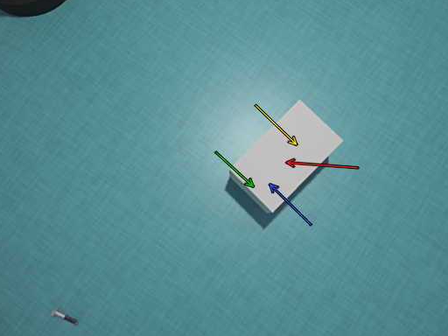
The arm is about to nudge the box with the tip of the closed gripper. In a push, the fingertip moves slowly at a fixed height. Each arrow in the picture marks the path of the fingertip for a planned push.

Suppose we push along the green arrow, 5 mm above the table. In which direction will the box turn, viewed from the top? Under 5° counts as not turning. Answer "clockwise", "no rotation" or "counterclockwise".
counterclockwise
